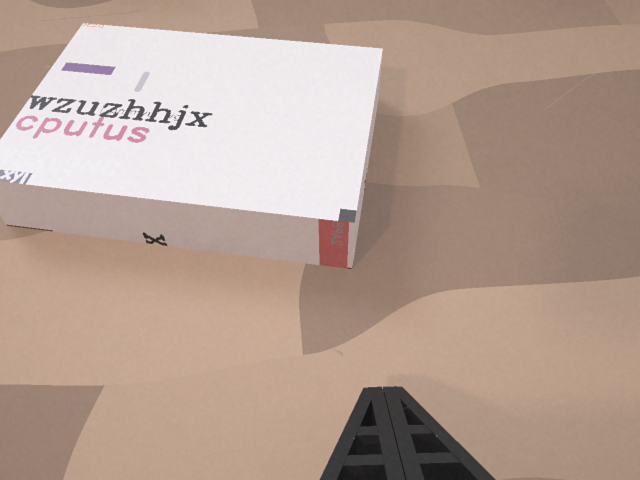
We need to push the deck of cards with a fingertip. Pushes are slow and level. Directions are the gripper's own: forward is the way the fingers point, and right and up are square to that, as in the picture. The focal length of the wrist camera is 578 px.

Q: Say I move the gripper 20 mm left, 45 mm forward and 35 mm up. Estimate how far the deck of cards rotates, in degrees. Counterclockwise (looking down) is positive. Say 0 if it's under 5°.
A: 12

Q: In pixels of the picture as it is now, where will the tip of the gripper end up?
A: (287, 201)

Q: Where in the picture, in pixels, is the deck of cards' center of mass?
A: (203, 133)

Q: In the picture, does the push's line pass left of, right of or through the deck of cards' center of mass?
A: Right of it

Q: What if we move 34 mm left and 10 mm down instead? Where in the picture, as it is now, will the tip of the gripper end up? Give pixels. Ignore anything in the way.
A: (220, 455)

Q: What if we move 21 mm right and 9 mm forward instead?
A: (472, 382)
